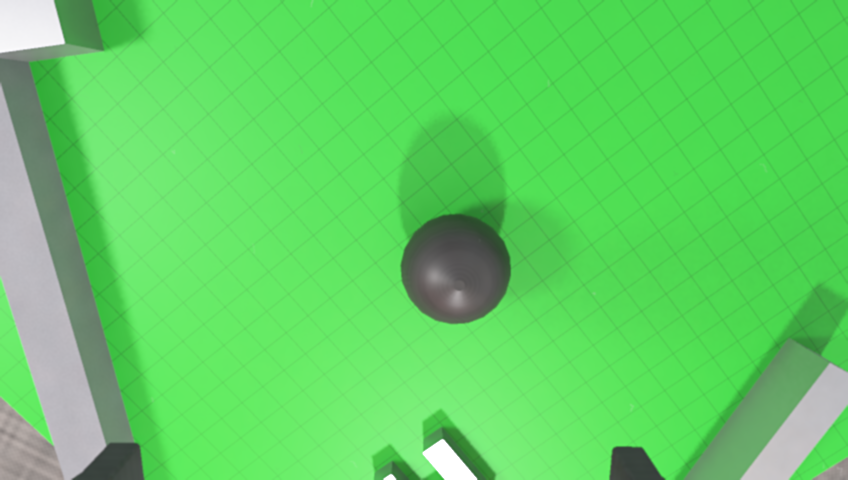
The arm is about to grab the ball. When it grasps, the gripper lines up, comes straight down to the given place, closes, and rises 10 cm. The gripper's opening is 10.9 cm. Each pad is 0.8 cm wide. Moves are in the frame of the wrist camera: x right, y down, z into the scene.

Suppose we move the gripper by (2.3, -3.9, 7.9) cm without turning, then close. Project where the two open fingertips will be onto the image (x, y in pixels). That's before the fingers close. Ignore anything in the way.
(312, 274) and (600, 276)

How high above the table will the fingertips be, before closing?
2.6 cm

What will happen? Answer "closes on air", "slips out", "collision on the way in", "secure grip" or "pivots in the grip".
secure grip
